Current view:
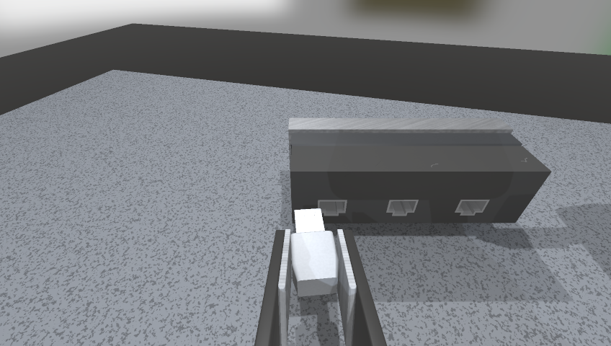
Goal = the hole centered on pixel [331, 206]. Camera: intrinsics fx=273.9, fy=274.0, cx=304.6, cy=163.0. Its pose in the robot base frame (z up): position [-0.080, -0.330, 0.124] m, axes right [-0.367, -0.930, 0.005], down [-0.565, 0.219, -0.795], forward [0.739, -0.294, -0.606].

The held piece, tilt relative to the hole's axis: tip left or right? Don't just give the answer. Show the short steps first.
Tip at (307, 213)
30 mm back along its center line: (315, 275)
If it were straight, that would be at (308, 276)
The difference has a component of 7.3 px right
At about 2.77 px/mm, that's 7.3 / 2.77 = 2.6 mm
Its rear end leans asin(2.6 / 30) = 5° that way, so its tip points left
Answer: left
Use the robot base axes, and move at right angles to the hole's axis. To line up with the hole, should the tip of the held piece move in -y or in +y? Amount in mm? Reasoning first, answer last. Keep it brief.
Move right ≈ 11.6 mm, along [-0.36, -0.93, 0.09]
Move away from the camera ≈ 5.5 mm, along [-0.03, -0.08, -1.00]
y: 11.6 × -0.93 + 5.5 × -0.08 = -11.2 mm
Answer: 11.2 mm -y
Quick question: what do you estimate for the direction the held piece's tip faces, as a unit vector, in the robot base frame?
[0.96, -0.28, -0.01]
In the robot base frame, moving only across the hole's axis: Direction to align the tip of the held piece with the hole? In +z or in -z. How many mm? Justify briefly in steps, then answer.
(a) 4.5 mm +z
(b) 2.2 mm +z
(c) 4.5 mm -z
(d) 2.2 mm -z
Move right ≈ 11.6 mm, along [-0.36, -0.93, 0.09]
Move away from the camera ≈ 5.5 mm, along [-0.03, -0.08, -1.00]
z: 11.6 × 0.09 + 5.5 × -1.0 = -4.5 mm
Answer: c
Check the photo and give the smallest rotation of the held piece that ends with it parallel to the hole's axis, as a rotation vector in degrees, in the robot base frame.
[0, -1, -5]
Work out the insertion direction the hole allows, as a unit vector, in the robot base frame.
[0.93, -0.36, 0.00]
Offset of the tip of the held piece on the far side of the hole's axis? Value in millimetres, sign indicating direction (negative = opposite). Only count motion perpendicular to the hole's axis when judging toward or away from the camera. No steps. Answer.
-5.5
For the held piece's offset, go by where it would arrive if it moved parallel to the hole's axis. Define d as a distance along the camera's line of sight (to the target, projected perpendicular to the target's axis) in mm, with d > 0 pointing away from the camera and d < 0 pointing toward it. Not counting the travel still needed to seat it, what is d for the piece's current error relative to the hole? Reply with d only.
-5.5
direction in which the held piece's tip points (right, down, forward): [-0.09, -0.59, 0.80]
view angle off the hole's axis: 47 degrees
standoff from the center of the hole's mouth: 8.8 mm
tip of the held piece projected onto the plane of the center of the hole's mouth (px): (307, 199)
